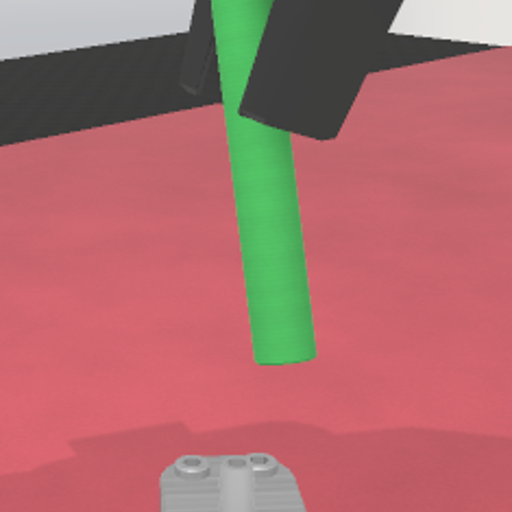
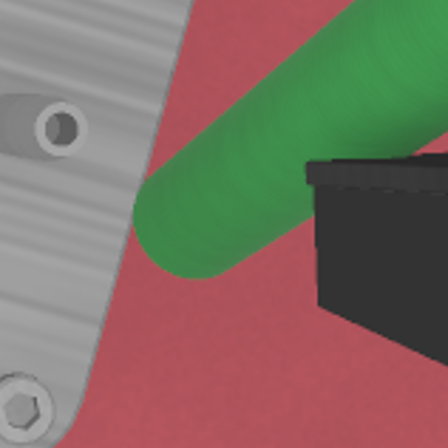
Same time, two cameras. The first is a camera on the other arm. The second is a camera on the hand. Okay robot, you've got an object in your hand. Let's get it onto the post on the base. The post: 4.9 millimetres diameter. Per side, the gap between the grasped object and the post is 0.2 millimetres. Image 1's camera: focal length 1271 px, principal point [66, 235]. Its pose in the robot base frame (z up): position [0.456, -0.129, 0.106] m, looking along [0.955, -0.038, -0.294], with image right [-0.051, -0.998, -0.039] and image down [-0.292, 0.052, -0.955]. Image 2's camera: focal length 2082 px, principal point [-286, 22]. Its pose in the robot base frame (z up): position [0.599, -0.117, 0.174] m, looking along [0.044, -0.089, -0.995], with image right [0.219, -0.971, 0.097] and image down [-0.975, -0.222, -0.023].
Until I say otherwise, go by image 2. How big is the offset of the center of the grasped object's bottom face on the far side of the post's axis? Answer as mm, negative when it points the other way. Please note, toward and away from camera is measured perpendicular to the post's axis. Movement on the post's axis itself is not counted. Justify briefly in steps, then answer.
Image 2: leading end at [190, 221], post at [61, 129]
Image 1: leading end at [285, 360], post at [237, 462]
Let g be the gap along the axis, d the offset away from image 2's camera, and s the offset downward in image 2
s ≈ 4.7 mm
In image 2 it looks 8.6 mm out along the axis: 0.26 g + 0.96 d - 0.06 s = 8.6
In image 1 it looks 12.4 mm out along the axis: 0.89 g + 0.11 d - 0.45 s = 12.4
Solving: g = 15.7 mm, d = 5.0 mm
So: 5.0
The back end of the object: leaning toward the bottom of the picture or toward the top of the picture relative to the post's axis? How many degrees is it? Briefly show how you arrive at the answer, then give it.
Leading end at [190, 221]
30 mm back along its center line: [370, 88]
If it were straight, that would be at [386, 265]
The difference has a component of 171.9 px toward the top of the picture
At about 20.06 px/mm, that's 171.9 / 20.06 = 8.6 mm
Its back end leans asin(8.6 / 30) = 17° that way, so its leading end points toward the bottom of the picture
So: 17° up
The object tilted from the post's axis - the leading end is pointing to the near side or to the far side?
Far side
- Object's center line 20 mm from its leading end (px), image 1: [266, 198]
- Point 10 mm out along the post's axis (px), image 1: [237, 391]
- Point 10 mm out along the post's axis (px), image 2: [101, 133]
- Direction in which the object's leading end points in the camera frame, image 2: [-0.08, 0.31, 0.95]
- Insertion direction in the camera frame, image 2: [-0.10, 0.02, 1.00]
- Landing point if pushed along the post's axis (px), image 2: [118, 205]
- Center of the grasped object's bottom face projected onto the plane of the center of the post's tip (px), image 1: [284, 476]
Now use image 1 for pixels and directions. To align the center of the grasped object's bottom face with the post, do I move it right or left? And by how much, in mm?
6.0 mm left
